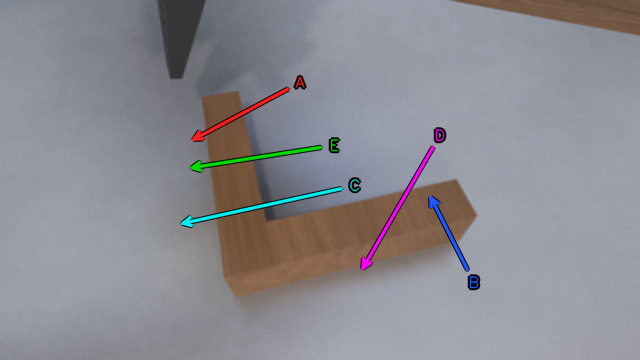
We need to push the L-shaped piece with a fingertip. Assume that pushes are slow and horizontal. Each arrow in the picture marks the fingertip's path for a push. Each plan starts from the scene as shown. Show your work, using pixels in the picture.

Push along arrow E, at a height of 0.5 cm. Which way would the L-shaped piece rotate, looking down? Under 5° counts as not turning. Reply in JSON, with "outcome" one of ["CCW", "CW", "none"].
Center of mass: [295, 204]
Path: [320, 147] to [192, 167]
Looking along the push, its line passes 3.8 cm right of the center of mass.
Pushing on the right turns it counterclockwise.
Answer: {"outcome": "CCW"}

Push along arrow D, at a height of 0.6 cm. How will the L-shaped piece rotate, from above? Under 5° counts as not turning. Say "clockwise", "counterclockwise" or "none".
Center of mass: [295, 204]
Path: [432, 147] to [363, 267]
Looking along the push, its line passes 4.2 cm left of the center of mass.
Pushing on the left turns it clockwise.
Answer: clockwise
